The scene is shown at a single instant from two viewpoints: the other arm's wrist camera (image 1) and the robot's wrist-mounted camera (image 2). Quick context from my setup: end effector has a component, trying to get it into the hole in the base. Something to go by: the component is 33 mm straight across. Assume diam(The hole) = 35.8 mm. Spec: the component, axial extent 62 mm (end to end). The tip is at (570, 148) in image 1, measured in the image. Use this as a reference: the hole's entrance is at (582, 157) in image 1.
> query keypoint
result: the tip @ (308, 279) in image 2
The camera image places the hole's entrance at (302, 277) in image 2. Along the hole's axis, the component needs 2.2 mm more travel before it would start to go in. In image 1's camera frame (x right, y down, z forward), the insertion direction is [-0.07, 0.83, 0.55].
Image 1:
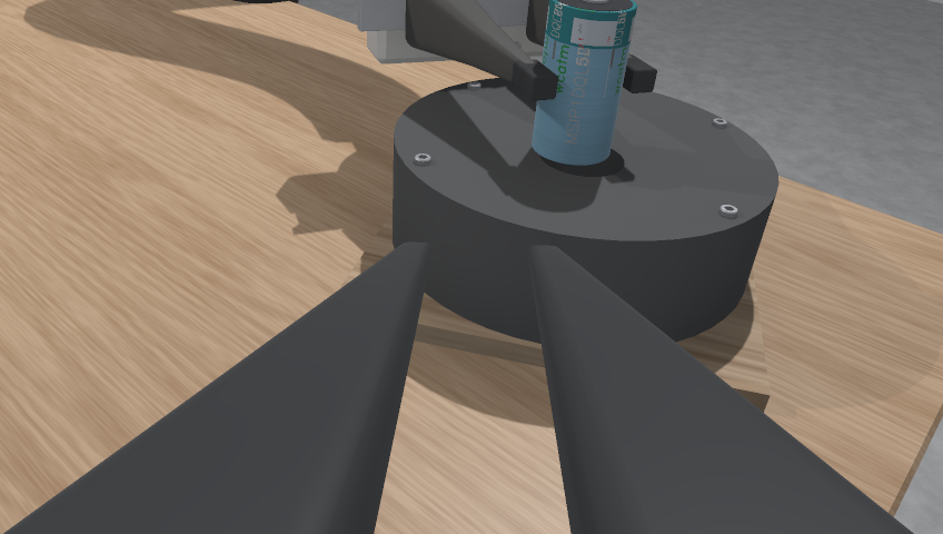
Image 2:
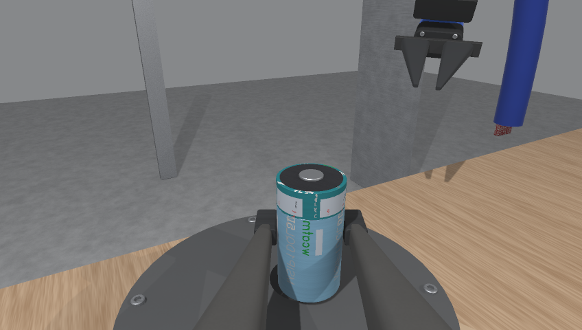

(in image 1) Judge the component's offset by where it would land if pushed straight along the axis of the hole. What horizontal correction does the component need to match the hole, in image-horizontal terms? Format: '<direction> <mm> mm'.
right 5.3 mm

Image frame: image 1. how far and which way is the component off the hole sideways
5.3 mm left

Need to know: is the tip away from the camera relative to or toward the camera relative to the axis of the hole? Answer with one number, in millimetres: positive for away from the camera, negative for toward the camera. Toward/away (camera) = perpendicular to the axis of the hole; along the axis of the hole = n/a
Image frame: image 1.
2.3

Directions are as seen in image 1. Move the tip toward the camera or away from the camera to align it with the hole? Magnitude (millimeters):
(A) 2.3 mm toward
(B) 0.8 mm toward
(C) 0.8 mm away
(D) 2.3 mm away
A
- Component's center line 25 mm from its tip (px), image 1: (579, 91)
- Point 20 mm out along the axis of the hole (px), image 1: (589, 112)
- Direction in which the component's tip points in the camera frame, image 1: [-0.07, 0.83, 0.55]
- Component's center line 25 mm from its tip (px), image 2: (309, 240)
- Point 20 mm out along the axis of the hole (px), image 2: (302, 247)
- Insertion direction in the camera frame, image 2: [0.00, 0.92, 0.40]
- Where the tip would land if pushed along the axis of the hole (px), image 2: (308, 283)
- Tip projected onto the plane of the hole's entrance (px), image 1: (569, 153)

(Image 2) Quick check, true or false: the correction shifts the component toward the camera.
False

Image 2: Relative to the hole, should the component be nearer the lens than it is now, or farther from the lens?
Farther

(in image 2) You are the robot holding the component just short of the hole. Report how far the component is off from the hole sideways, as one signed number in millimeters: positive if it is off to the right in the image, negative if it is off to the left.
+3.6 mm

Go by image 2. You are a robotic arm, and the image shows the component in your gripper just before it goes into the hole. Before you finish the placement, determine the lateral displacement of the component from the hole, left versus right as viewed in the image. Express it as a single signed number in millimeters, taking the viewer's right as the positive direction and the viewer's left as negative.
+3.6 mm
